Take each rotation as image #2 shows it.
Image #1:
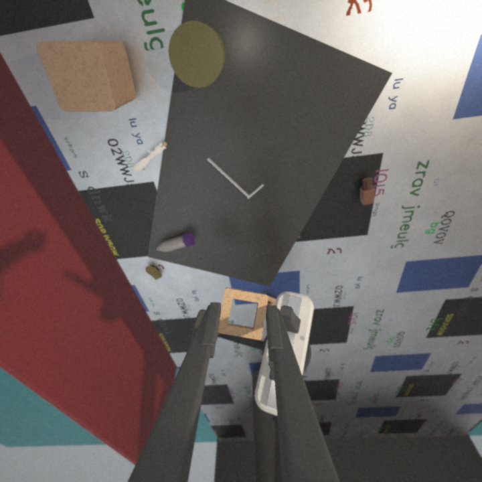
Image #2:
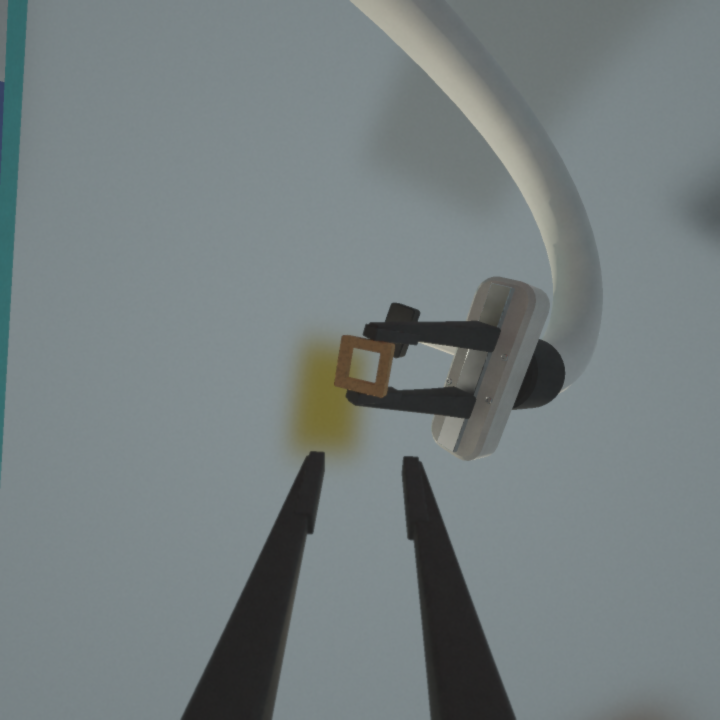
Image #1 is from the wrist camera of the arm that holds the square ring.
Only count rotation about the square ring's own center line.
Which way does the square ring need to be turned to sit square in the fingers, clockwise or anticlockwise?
clockwise
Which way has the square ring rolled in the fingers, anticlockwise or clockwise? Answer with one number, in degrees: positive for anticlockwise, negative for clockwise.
7.1
